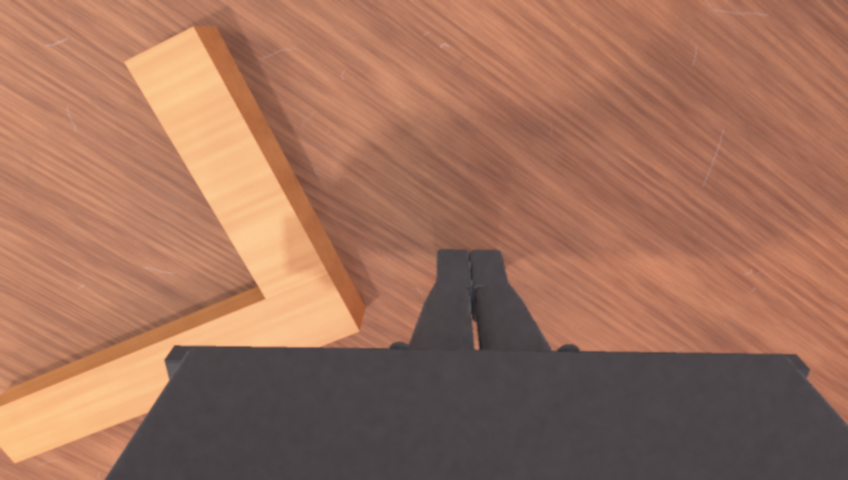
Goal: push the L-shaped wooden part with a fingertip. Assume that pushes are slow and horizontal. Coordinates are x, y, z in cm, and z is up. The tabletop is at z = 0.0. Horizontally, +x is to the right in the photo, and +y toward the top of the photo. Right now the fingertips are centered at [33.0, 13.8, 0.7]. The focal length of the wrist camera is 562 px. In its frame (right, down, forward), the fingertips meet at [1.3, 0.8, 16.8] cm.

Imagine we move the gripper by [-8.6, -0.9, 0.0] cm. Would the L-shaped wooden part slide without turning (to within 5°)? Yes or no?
Yes

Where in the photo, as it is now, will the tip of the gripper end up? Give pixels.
[187, 289]

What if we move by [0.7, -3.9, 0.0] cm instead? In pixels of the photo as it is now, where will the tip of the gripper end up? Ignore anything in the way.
[487, 377]
